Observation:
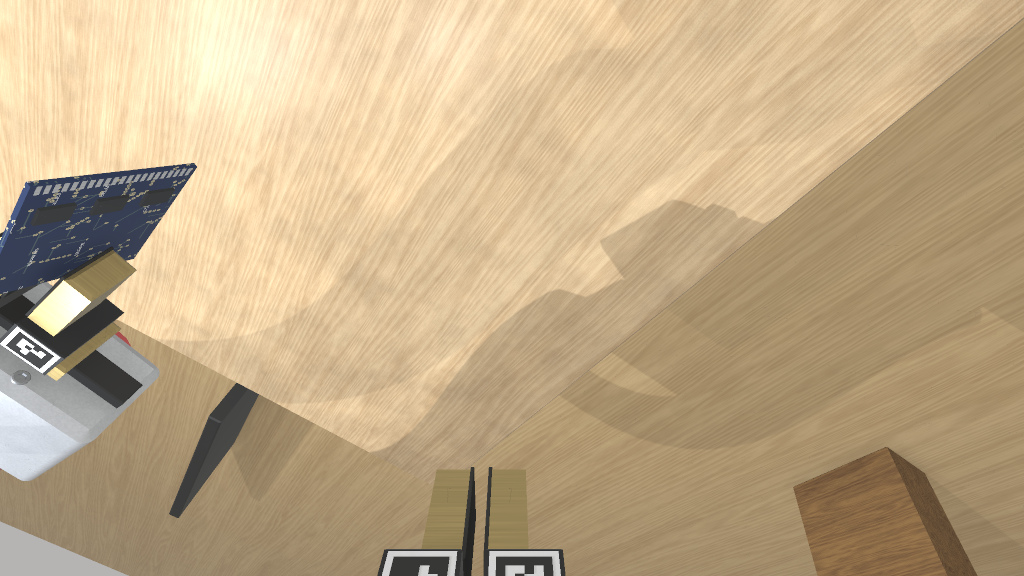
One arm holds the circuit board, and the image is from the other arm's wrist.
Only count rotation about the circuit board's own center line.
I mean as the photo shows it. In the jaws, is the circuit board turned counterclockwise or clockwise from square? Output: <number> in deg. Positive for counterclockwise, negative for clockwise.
-18
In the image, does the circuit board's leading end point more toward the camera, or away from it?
toward
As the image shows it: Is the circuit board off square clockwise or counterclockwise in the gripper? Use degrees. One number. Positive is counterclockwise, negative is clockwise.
-18
